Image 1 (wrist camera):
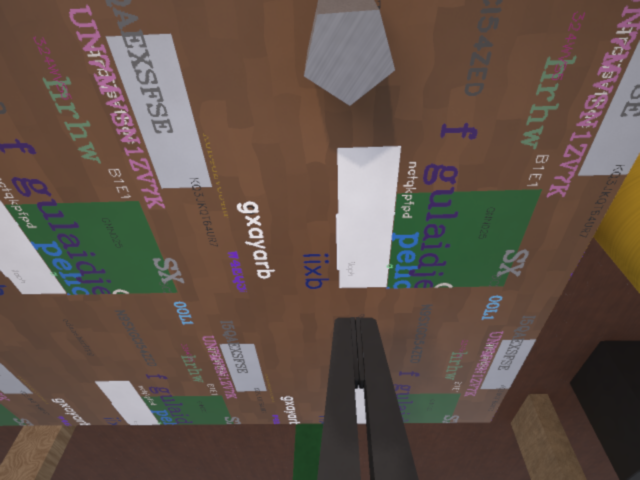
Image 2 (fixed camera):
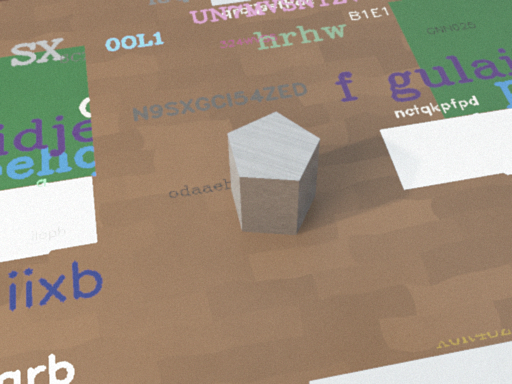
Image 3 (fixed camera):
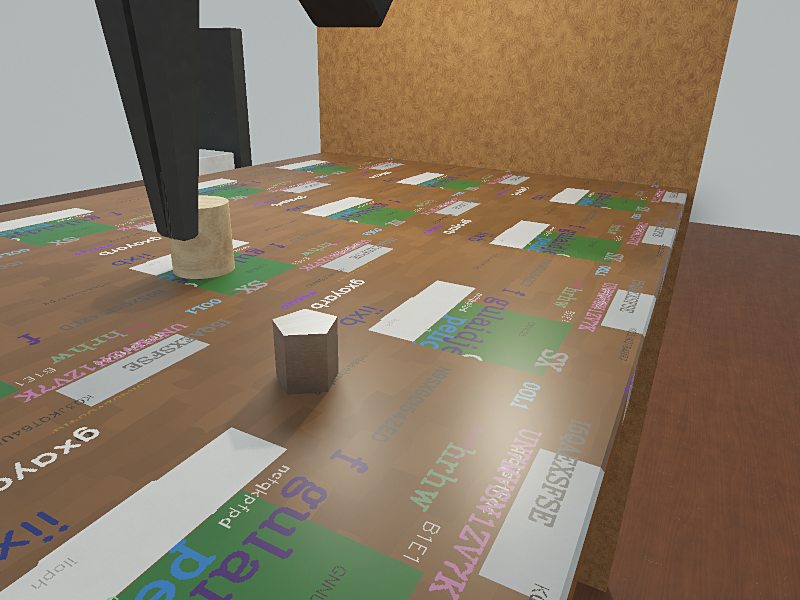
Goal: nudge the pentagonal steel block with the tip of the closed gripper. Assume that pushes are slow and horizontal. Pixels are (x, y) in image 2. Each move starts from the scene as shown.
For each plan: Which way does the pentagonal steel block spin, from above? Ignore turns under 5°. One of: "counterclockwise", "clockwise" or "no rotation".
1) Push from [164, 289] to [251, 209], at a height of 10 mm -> no rotation
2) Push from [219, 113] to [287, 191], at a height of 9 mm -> clockwise
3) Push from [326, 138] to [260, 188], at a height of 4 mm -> counterclockwise
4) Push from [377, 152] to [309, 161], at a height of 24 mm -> no rotation
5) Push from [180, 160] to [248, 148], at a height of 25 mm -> clockwise
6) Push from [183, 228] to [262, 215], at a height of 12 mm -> counterclockwise
